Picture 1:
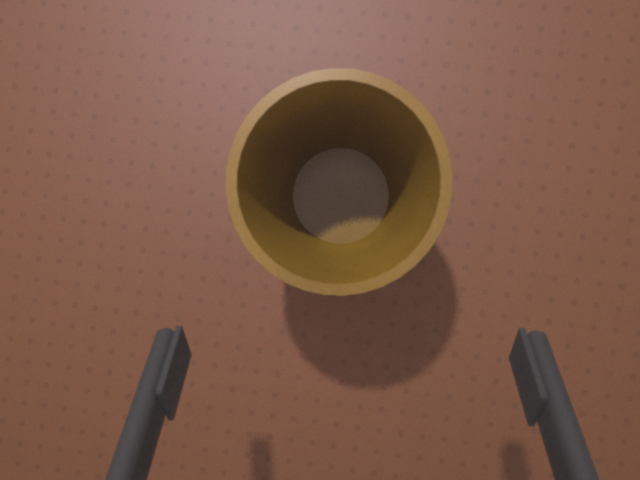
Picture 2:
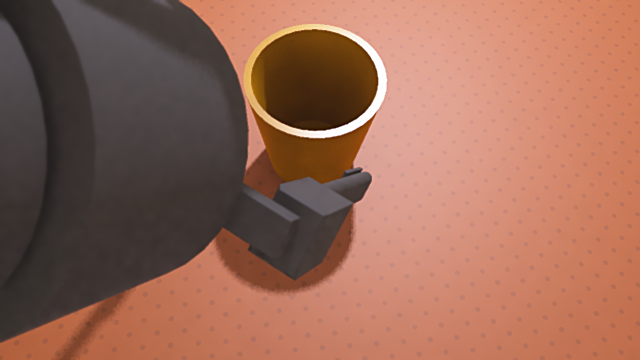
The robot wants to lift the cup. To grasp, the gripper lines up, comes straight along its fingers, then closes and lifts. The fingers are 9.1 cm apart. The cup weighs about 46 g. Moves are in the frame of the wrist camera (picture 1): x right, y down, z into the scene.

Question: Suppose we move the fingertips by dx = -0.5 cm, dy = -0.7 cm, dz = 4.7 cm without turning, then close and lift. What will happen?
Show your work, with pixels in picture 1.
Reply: Open fingertips: (208, 296) and (452, 297)
Their height above the table: 3.7 cm
Way in: clear.
Between the pads: nothing. They close 0.5 cm to the side of it.
Answer: The fingers miss it, and close on air.
